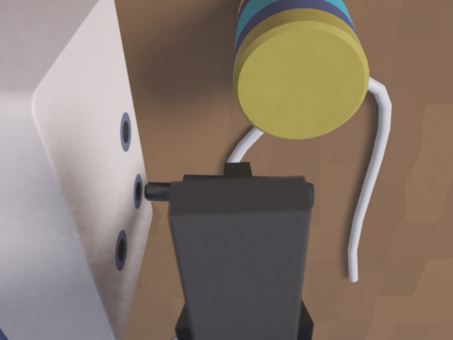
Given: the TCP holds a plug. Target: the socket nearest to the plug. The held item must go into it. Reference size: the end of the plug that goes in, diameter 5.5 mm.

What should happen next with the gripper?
It's lined up and straight, so guide it straight in.
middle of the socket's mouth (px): (138, 191)
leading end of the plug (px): (145, 191)
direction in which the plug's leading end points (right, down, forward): [-1.00, -0.02, 0.05]
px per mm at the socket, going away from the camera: 0.9
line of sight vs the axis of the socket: 76.1 deg
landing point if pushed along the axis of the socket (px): (138, 191)
